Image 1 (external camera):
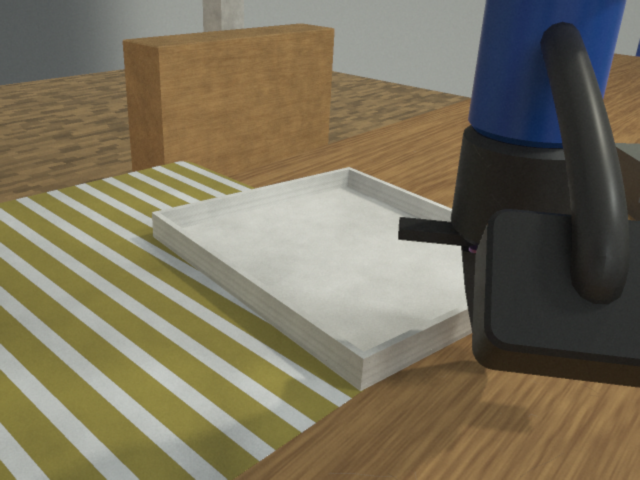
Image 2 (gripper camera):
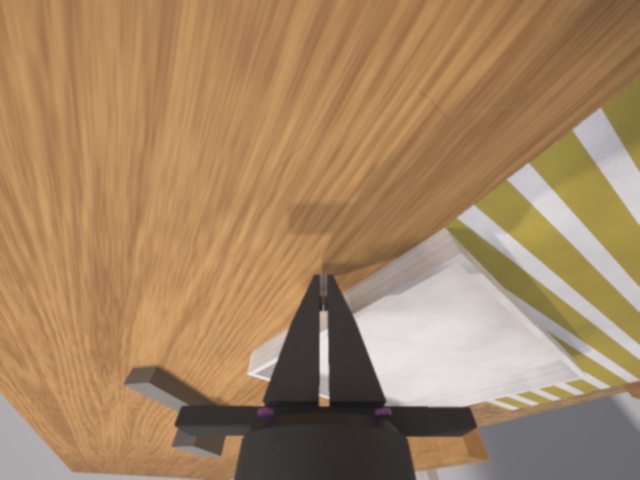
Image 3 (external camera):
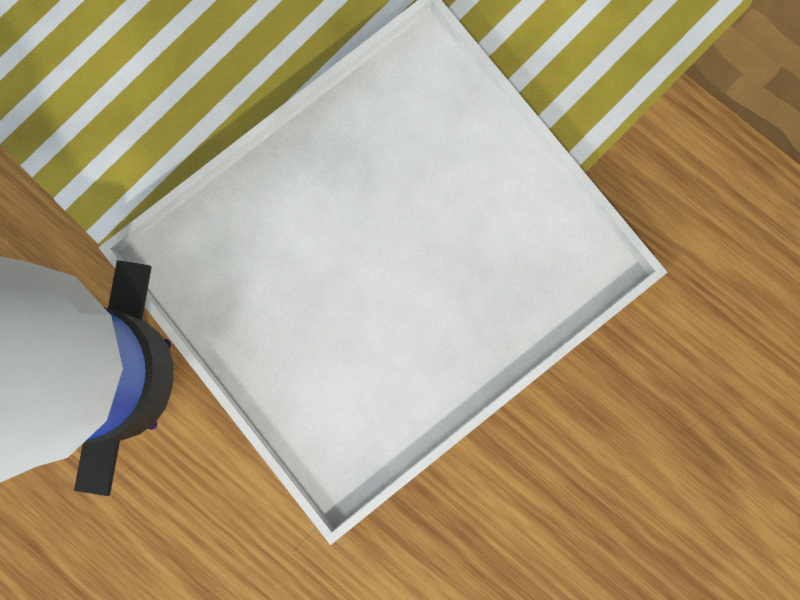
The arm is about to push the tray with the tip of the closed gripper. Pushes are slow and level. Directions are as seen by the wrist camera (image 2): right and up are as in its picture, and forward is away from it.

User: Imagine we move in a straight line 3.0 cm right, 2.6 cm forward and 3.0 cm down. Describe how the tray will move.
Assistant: It slides along with almost no turn.
